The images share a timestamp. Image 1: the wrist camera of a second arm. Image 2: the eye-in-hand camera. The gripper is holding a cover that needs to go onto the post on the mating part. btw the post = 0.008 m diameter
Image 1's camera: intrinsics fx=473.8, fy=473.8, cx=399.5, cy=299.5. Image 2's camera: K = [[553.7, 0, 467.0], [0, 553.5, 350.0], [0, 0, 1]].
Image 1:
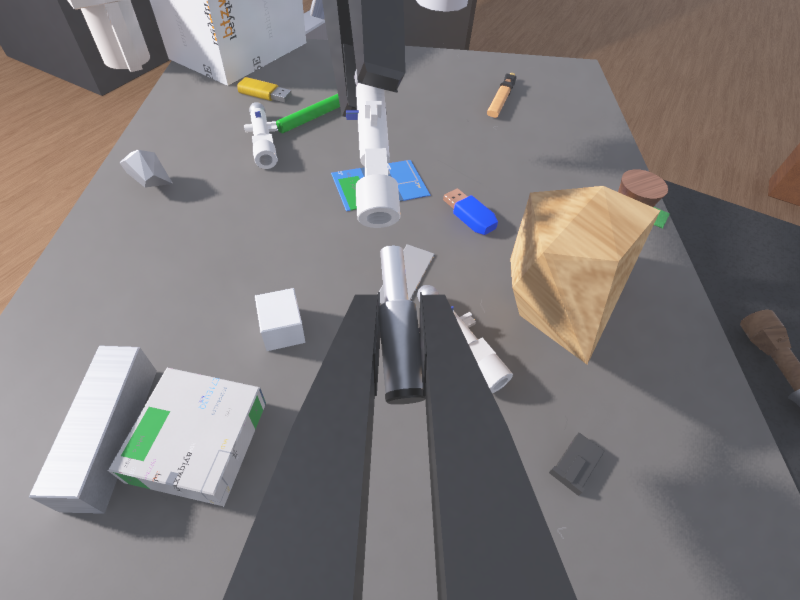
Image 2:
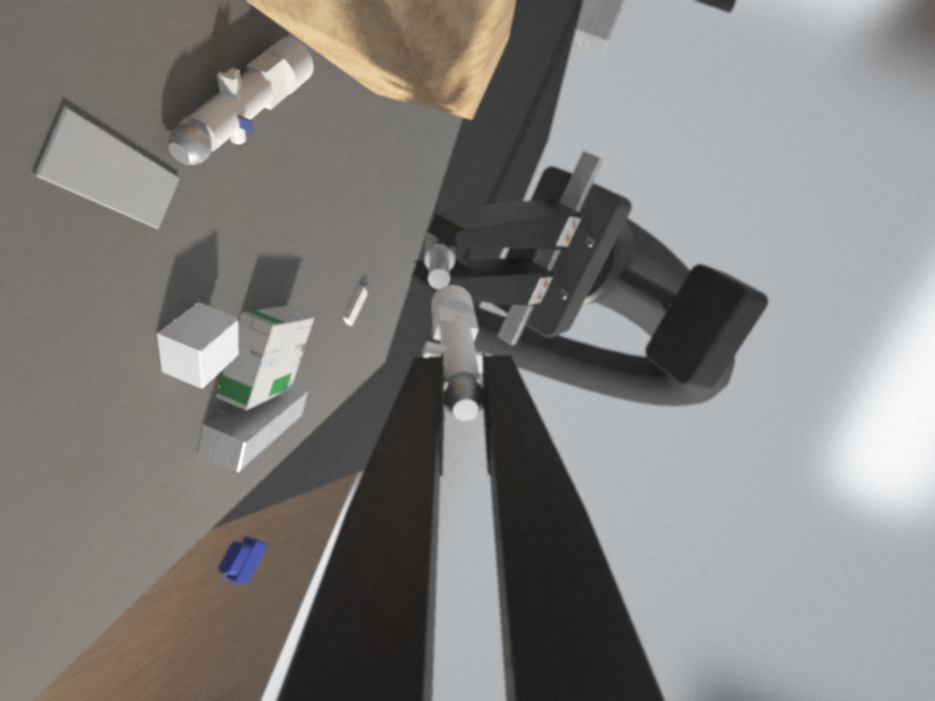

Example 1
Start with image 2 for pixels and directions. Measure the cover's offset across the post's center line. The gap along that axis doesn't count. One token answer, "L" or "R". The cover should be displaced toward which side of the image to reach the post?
L

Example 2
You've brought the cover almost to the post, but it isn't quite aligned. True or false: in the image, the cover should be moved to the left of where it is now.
True

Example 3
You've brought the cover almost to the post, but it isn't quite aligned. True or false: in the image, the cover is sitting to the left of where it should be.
False

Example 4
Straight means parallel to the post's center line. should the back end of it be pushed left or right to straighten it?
left

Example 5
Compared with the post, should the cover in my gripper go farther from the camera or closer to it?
It should go closer to the camera.

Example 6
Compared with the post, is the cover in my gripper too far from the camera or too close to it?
It's too far from the camera.
